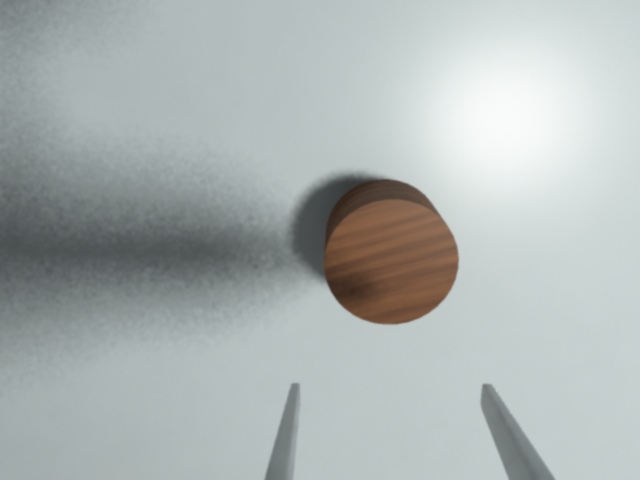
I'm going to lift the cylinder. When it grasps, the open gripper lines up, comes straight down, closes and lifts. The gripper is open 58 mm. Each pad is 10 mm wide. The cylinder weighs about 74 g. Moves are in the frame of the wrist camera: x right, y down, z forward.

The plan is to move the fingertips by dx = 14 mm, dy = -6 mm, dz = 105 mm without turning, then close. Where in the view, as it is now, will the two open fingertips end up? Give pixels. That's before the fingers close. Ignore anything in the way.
[334, 322] and [445, 322]

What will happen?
The fingers miss it, and close on air.
